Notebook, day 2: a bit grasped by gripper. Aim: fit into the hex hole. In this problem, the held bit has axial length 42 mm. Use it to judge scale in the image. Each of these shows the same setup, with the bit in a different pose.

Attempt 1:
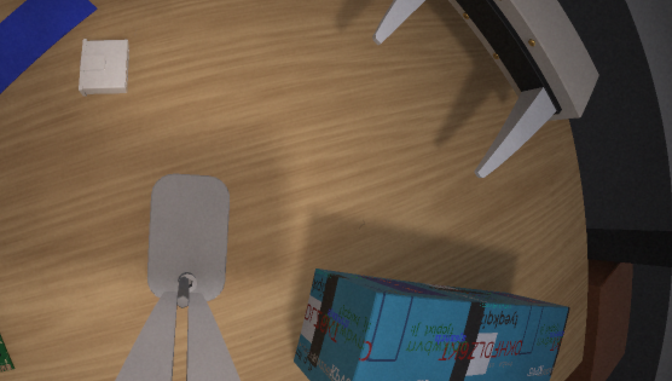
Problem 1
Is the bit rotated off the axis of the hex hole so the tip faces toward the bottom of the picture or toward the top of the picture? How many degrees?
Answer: down, 1 degree

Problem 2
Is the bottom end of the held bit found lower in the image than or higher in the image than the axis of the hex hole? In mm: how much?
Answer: higher, 1.5 mm

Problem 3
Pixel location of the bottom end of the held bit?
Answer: (183, 281)

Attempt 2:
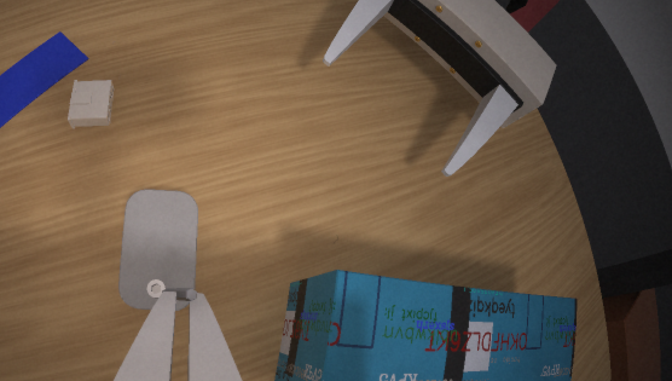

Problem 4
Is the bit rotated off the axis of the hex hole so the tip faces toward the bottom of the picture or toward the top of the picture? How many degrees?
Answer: up, 2 degrees

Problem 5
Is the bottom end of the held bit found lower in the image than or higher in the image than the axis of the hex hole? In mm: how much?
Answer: lower, 2.7 mm

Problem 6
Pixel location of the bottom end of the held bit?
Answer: (166, 293)
